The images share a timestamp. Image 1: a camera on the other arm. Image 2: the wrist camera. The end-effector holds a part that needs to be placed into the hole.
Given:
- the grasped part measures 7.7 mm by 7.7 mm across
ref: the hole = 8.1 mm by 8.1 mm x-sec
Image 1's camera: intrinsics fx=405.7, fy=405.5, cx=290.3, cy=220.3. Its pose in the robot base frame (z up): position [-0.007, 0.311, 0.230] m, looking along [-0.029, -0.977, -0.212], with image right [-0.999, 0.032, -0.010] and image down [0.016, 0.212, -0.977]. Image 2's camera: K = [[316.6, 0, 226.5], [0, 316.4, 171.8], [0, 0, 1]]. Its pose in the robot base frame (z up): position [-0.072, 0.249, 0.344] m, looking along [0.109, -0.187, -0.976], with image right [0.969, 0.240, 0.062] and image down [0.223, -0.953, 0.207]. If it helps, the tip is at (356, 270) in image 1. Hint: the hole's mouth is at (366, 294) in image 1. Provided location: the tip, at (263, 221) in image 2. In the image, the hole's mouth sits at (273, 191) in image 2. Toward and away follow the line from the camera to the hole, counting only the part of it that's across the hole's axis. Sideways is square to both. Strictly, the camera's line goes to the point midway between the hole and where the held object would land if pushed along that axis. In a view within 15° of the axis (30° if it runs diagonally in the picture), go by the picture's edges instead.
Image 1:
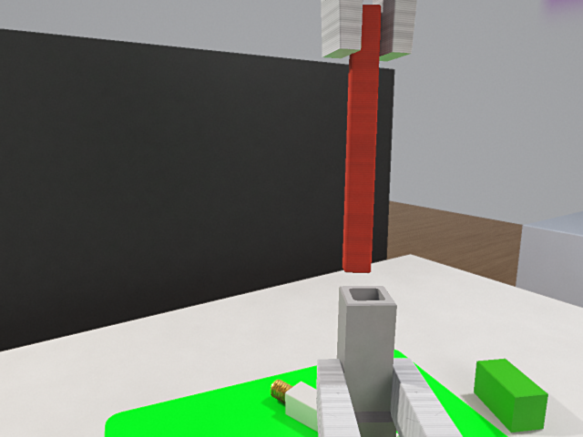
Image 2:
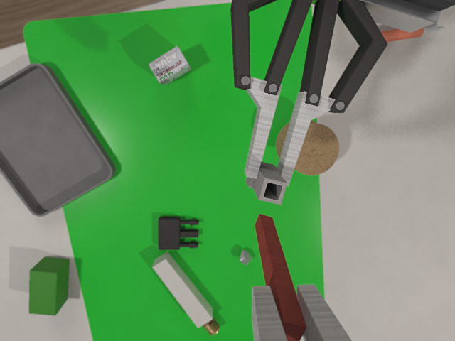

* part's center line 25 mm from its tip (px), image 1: (359, 184)
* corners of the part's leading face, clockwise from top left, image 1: (342, 267), (367, 268), (371, 273), (344, 272)
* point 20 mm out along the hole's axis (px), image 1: (370, 217)
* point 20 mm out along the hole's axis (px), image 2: (281, 203)
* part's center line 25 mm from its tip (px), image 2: (269, 247)
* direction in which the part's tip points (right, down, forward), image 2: [0.00, -0.31, 0.95]
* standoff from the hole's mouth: 0.6 mm
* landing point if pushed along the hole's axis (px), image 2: (263, 221)
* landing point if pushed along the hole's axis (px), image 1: (356, 272)
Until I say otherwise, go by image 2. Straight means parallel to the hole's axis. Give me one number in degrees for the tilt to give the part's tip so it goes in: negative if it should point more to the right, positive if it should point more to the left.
+5°
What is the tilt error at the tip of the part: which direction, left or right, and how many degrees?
Right, 5°
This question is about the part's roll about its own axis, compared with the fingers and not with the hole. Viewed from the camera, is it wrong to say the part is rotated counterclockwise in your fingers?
Yes
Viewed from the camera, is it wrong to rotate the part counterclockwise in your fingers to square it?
No
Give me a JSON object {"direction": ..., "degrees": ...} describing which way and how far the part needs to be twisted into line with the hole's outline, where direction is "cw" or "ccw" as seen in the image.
{"direction": "ccw", "degrees": 5}
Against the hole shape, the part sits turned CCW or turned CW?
CW
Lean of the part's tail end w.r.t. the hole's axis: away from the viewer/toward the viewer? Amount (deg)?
4 degrees away
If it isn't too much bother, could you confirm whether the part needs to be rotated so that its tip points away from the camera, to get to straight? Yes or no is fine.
Yes
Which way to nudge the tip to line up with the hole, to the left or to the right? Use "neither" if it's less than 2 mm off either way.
right
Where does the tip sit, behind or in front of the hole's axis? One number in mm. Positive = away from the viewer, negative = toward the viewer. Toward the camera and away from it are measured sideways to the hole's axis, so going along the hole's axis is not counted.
+11.8
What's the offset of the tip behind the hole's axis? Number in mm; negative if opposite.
+11.8
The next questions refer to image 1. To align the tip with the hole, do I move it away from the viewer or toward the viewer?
toward
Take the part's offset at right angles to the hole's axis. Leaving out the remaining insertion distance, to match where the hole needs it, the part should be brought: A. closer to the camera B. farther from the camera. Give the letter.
A
